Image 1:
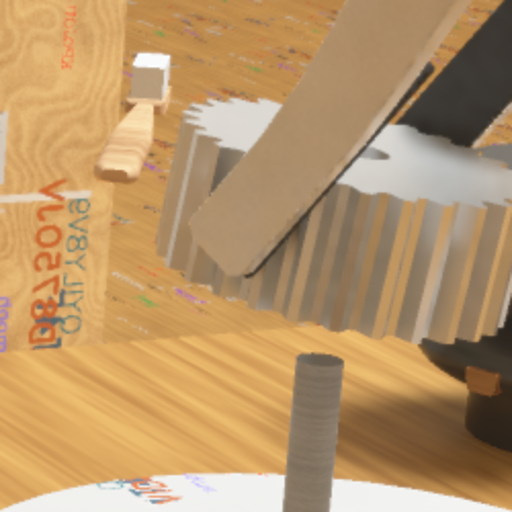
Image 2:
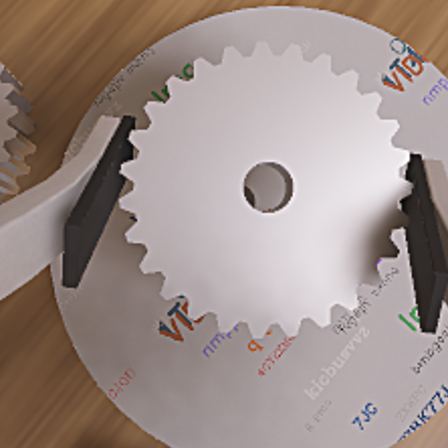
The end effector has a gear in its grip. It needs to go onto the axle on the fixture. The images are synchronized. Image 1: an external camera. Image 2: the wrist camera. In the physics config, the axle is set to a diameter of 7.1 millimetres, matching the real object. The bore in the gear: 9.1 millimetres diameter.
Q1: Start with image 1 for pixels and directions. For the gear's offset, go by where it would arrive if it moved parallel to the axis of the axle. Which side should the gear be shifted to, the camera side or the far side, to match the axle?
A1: The camera side, 5 mm.

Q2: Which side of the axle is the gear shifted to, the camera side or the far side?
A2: The far side, 5 mm.

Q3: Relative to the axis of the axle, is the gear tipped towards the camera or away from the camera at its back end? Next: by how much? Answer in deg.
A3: 0°

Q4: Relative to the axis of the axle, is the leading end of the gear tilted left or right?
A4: left

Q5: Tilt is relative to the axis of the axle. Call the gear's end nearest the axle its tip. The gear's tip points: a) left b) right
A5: a
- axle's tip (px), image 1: [320, 359]
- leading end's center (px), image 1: [328, 282]
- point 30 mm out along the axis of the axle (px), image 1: [338, 159]
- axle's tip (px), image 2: [238, 201]
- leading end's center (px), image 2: [263, 188]
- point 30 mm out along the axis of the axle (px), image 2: [236, 180]
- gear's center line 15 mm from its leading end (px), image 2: [266, 187]
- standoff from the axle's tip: 10 mm
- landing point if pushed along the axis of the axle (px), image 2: [262, 195]
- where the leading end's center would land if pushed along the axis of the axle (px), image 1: [322, 350]
